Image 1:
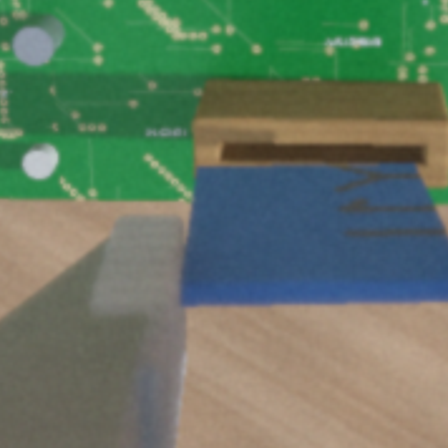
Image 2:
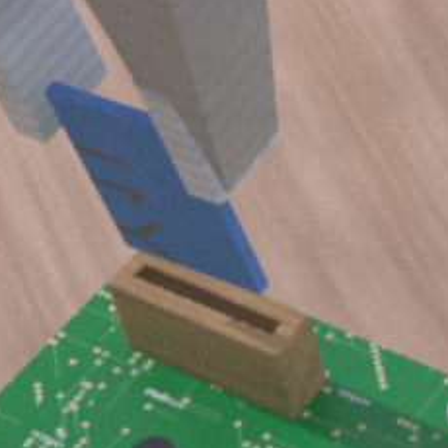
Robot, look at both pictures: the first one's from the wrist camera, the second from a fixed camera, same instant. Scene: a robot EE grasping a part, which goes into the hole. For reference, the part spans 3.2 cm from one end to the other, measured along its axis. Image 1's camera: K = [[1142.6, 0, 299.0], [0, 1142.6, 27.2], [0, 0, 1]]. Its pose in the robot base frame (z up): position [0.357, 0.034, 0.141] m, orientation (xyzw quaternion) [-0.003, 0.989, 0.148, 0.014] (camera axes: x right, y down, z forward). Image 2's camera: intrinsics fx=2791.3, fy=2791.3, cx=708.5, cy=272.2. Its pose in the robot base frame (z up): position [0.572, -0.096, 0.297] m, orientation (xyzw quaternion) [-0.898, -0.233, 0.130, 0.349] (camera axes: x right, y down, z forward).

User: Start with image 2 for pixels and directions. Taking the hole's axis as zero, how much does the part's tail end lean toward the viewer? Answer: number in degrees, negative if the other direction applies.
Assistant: 1

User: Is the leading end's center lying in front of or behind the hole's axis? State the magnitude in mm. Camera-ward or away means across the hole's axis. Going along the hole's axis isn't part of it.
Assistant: in front, 2.1 mm

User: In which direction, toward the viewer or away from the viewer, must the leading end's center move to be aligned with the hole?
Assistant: away
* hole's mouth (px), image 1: (321, 154)
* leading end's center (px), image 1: (306, 173)
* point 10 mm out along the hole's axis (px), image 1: (320, 190)
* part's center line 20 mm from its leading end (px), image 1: (316, 240)
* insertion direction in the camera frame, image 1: [0.03, -0.29, 0.96]
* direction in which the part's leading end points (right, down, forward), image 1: [-0.04, -0.18, 0.98]
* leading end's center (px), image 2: (197, 265)
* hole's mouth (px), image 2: (207, 297)
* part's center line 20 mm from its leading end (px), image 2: (148, 169)
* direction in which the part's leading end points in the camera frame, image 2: [0.19, 0.63, 0.75]
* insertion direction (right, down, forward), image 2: [0.07, 0.69, 0.72]
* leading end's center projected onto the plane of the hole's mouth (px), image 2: (210, 308)
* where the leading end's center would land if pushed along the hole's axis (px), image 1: (308, 143)

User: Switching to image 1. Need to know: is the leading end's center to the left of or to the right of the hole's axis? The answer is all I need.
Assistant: left

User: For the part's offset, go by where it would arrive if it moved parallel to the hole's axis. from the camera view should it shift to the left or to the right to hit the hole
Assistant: to the right
